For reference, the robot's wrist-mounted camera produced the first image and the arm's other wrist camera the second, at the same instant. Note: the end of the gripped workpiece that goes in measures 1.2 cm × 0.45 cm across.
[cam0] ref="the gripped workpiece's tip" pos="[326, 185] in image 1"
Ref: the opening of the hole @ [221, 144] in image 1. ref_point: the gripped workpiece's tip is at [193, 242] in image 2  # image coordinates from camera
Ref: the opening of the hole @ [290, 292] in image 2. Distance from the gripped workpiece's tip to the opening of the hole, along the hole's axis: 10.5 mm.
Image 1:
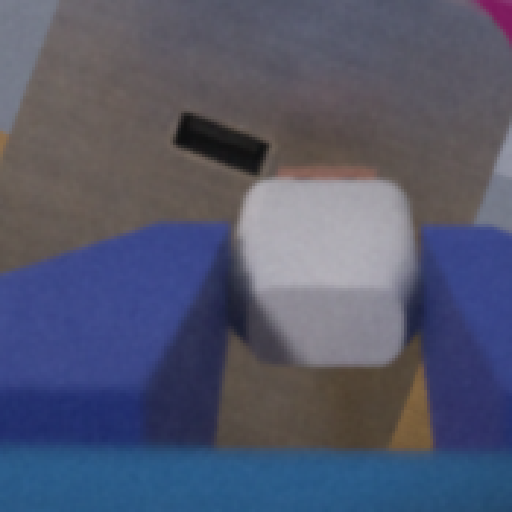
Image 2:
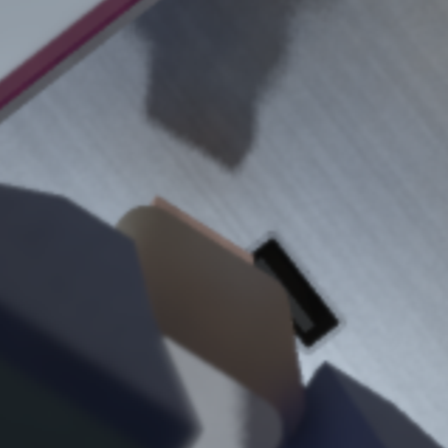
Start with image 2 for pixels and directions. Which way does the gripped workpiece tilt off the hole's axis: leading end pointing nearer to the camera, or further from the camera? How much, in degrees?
0°
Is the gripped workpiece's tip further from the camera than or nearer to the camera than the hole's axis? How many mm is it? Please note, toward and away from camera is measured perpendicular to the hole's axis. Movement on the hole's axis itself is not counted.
nearer, 10.1 mm
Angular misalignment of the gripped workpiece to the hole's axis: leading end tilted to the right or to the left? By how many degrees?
0°
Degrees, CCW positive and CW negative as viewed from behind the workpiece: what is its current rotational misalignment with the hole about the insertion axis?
20°
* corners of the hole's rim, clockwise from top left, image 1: [183, 110], [271, 143], [258, 177], [170, 144]
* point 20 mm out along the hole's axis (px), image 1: [204, 195]
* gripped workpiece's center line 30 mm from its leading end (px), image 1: [325, 285]
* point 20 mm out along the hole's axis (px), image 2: [304, 365]
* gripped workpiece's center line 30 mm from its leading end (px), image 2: [192, 360]
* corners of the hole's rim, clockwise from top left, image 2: [238, 262], [273, 235], [341, 323], [306, 349]
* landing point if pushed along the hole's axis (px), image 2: [193, 212]
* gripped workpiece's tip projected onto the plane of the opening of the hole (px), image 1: [326, 158]
